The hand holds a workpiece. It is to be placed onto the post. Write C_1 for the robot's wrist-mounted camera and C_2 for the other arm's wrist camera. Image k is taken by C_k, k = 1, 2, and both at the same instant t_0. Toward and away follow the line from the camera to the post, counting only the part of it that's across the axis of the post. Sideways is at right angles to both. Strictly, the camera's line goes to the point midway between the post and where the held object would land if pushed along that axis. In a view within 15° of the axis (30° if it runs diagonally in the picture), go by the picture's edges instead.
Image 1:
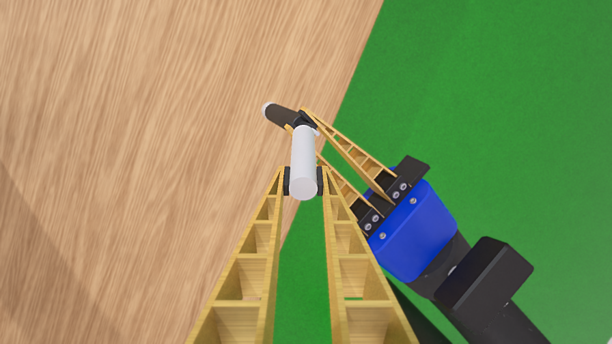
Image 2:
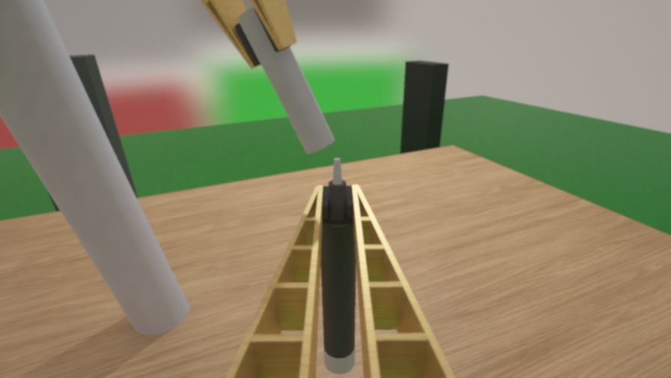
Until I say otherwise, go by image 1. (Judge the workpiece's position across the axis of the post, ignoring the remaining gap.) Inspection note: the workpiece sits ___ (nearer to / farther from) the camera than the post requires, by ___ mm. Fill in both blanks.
Nearer to, 9 mm
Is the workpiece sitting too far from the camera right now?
No
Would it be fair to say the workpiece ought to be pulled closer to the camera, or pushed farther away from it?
pushed
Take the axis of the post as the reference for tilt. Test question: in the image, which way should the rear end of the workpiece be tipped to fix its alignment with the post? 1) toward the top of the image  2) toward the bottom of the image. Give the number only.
1
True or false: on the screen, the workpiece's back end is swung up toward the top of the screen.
False
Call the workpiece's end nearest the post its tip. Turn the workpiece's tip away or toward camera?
toward
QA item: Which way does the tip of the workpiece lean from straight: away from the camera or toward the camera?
The tip leans 11° away from the camera.
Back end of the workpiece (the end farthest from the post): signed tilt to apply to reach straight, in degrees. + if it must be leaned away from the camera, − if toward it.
11°
